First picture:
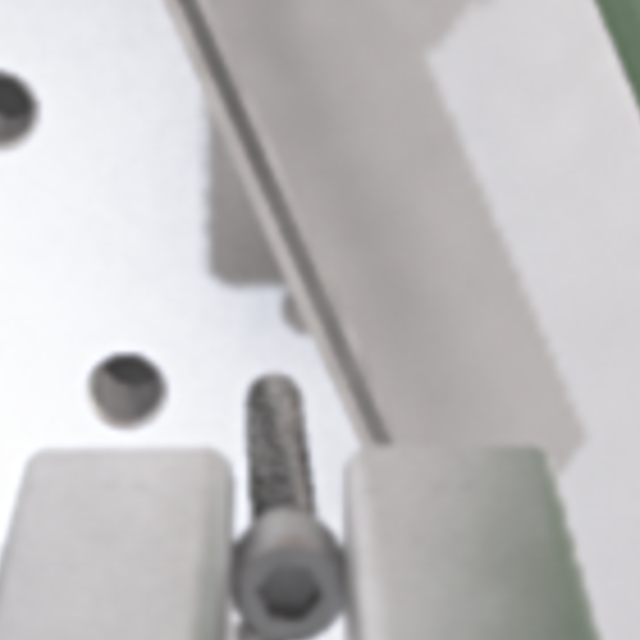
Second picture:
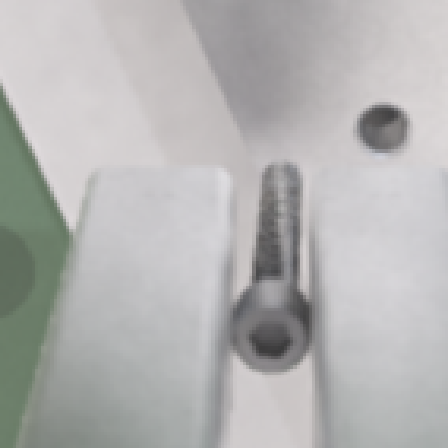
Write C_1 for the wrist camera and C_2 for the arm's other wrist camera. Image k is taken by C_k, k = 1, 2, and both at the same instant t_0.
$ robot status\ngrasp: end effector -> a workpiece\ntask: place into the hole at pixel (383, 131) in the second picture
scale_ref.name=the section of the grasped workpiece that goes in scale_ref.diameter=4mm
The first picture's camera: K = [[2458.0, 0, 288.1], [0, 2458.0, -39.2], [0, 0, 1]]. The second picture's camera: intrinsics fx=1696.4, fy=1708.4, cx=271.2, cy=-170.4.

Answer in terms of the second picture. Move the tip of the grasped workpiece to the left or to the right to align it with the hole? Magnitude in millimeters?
10.1 mm right
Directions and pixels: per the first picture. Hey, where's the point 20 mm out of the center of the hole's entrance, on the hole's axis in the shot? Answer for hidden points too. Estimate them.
(104, 512)
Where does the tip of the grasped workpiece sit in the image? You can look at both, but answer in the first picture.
(273, 399)
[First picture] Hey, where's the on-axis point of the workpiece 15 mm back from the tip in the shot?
(280, 486)
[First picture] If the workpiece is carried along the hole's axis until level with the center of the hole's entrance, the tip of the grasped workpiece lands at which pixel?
(273, 362)
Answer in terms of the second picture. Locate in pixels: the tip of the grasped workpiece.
(282, 179)
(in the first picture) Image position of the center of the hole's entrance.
(126, 391)
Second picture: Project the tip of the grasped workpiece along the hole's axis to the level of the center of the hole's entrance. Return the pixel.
(281, 151)
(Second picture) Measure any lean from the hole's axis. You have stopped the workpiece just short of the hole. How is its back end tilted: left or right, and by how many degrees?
Left, 2°
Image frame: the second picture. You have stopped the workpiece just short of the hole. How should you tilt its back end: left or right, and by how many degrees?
Right, 2°
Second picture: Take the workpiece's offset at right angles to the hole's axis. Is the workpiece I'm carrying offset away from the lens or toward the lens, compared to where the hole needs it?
It's offset away from the lens.
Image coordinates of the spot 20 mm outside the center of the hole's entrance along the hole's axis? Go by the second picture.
(398, 216)
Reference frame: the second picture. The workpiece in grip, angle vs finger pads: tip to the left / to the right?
Right
